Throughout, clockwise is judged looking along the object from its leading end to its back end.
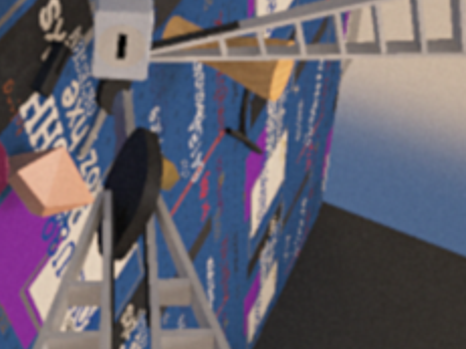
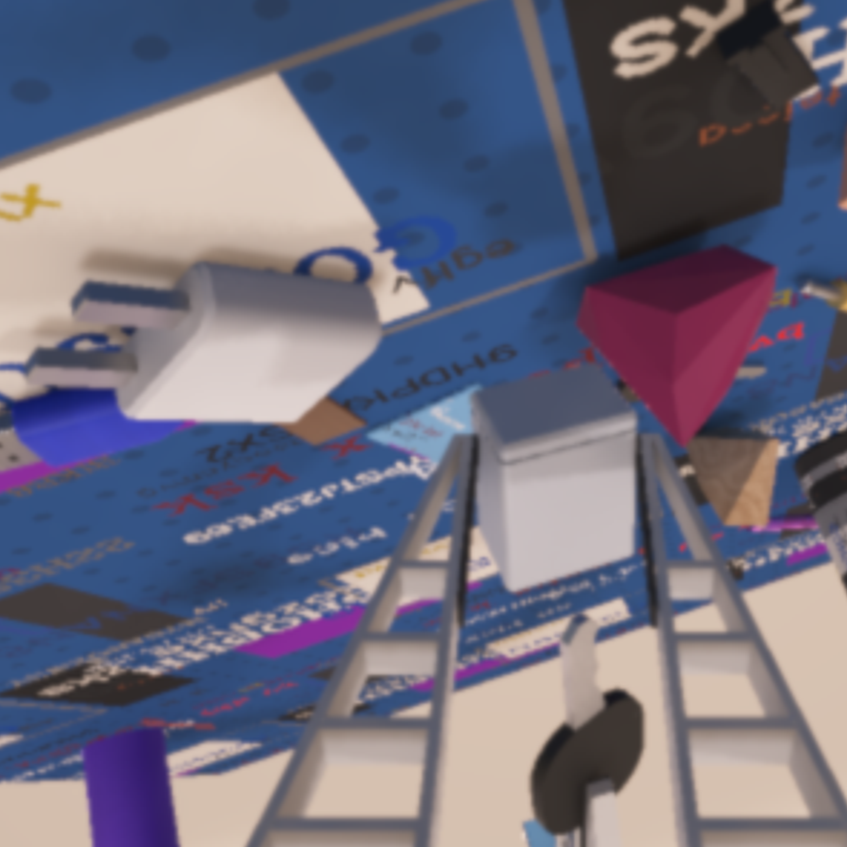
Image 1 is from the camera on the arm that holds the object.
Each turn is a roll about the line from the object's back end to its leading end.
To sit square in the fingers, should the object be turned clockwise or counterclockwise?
Clockwise
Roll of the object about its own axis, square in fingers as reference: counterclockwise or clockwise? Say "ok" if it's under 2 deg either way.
Counterclockwise
